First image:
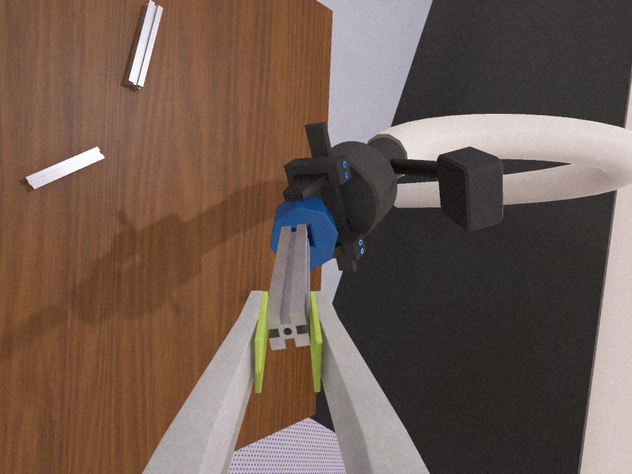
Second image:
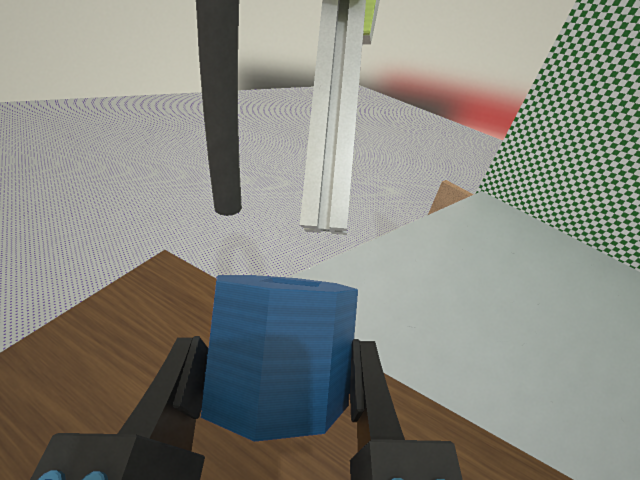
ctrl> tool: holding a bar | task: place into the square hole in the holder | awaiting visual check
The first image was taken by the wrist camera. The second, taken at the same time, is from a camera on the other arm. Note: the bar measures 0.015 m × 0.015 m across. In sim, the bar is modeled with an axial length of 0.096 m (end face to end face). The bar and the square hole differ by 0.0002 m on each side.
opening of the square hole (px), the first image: [300, 238]
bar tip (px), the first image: [295, 236]
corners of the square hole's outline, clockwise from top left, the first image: [287, 230], [310, 225], [314, 246], [291, 251]
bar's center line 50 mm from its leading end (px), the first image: [292, 274]
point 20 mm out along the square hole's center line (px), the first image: [301, 250]
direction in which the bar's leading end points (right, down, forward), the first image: [-0.02, -0.36, 0.93]
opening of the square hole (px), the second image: [292, 282]
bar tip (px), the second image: [324, 230]
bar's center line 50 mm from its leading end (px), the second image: [337, 93]
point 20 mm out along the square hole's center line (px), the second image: [298, 222]
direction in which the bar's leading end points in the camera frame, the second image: [-0.09, 0.99, -0.11]
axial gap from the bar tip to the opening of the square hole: 18.3 mm
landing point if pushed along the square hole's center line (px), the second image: [319, 284]
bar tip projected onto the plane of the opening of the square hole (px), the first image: [295, 226]

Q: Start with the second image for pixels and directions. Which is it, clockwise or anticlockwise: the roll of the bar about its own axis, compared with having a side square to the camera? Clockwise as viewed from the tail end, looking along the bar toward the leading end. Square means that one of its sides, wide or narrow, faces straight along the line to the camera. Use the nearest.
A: clockwise

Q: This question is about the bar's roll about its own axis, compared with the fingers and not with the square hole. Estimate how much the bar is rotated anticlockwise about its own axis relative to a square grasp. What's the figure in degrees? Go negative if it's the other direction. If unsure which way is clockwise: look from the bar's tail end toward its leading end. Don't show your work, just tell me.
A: 10

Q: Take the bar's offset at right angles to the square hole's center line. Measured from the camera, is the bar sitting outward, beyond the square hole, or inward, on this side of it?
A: Outward

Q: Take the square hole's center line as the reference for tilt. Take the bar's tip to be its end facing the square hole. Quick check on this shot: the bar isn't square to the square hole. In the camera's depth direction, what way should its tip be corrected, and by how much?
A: Away from the camera, 2°

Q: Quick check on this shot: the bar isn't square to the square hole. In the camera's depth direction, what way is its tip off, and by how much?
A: Toward the camera, 2°

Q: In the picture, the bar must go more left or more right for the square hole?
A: More left

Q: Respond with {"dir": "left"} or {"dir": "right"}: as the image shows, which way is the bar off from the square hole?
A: {"dir": "right"}

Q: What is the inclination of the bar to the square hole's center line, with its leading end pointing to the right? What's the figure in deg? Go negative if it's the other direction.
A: 0

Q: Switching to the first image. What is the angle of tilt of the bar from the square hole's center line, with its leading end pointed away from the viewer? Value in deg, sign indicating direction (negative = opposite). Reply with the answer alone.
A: -1
